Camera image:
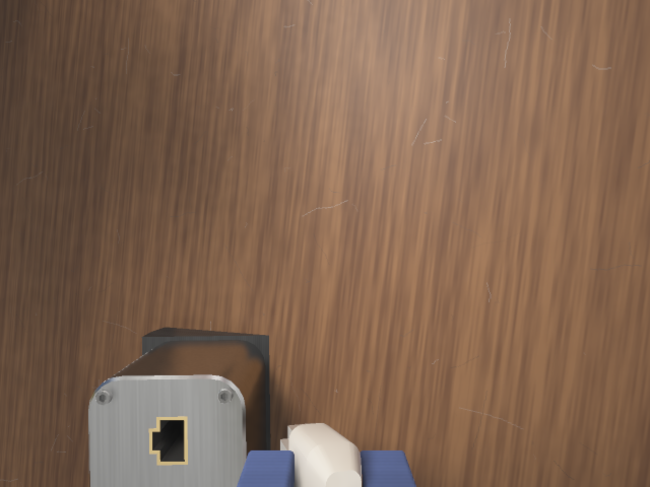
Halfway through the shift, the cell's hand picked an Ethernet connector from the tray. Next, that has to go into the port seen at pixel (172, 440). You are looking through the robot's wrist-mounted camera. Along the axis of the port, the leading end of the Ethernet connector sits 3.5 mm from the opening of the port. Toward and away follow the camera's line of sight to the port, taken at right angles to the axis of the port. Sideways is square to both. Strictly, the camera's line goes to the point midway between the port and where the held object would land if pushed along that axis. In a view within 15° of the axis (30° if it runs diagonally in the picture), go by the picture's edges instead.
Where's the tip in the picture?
[299, 446]
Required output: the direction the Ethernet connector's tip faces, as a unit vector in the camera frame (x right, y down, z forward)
[-0.26, 0.28, 0.92]
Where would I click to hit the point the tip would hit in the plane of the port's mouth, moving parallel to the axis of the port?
[300, 440]
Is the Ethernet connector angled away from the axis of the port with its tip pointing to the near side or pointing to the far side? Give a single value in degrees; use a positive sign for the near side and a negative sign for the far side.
-21
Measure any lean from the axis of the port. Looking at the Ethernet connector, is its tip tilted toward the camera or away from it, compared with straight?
away
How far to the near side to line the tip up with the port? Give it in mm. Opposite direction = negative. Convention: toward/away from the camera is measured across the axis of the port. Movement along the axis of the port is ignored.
-15
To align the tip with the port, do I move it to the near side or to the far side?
Far side
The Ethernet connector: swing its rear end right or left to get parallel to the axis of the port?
Left
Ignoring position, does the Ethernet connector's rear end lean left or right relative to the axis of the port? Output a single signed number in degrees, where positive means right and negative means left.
8
